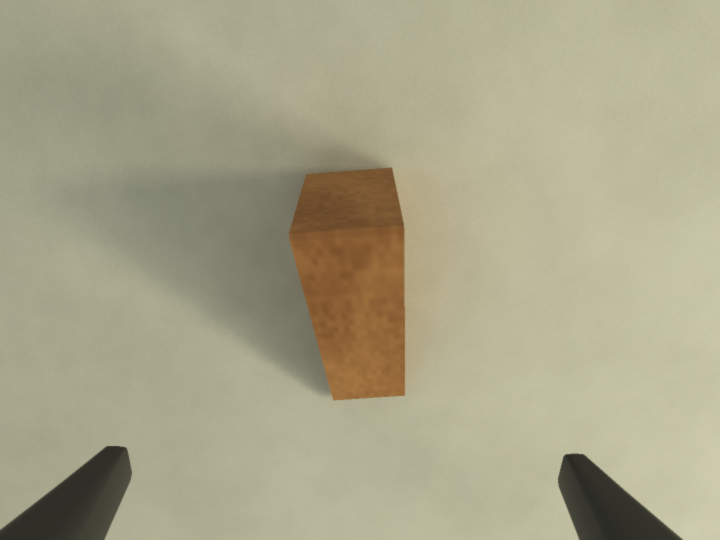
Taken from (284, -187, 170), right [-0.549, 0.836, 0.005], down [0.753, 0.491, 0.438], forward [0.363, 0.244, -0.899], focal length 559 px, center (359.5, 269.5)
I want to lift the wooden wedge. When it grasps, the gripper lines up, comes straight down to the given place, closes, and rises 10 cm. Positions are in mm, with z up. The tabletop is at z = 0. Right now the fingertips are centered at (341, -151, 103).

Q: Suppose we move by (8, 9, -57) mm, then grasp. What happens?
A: The fingers miss it, and close on air.

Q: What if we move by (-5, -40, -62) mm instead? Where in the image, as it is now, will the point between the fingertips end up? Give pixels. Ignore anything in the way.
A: (221, 190)

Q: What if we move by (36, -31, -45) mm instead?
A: (159, 366)

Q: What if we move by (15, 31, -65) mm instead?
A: (412, 372)

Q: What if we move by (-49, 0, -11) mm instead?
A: (531, 197)
